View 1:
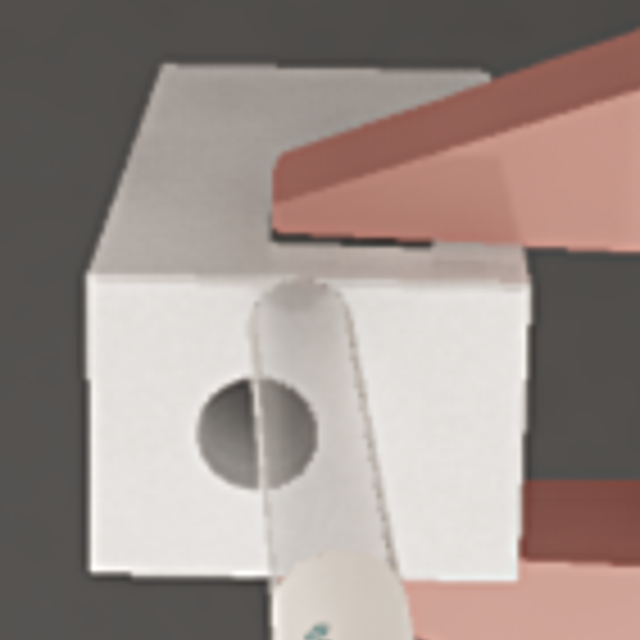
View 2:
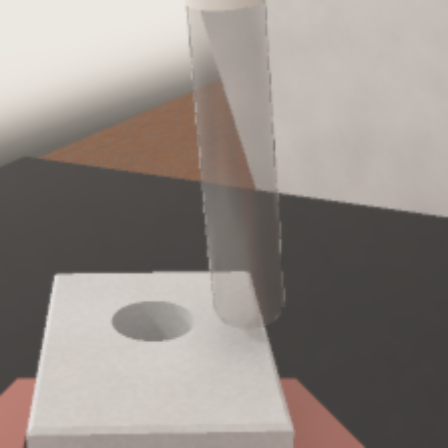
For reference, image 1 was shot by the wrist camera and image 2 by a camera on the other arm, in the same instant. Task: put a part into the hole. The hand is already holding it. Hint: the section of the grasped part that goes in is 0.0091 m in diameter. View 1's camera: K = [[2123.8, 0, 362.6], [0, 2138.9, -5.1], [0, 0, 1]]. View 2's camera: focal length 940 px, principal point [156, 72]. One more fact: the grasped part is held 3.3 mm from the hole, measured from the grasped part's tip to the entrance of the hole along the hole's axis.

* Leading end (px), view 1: [299, 321]
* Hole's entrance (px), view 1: [257, 434]
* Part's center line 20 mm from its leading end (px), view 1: [316, 445]
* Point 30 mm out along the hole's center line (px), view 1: [235, 609]
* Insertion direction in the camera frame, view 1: [0.00, -0.24, 0.97]
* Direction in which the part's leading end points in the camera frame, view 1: [-0.09, -0.33, 0.94]
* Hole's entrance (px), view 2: [153, 320]
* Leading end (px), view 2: [249, 309]
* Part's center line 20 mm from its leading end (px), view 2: [238, 166]
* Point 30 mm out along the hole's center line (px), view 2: [152, 99]
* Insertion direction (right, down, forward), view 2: [0.00, 0.97, 0.23]
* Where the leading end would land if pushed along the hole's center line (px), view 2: [248, 333]
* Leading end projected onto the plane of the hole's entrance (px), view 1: [300, 307]
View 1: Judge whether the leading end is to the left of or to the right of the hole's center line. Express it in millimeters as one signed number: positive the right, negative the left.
+2.7
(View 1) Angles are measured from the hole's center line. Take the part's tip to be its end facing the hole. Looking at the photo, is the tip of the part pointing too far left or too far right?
It's pointing too far left.
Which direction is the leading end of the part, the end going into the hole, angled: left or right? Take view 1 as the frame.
left
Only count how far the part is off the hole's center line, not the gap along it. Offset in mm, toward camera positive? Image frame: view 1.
12.3 mm
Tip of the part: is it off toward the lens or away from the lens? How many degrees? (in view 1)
Toward the lens, 5°
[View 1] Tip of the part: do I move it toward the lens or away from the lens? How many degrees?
Away from the lens, 5°
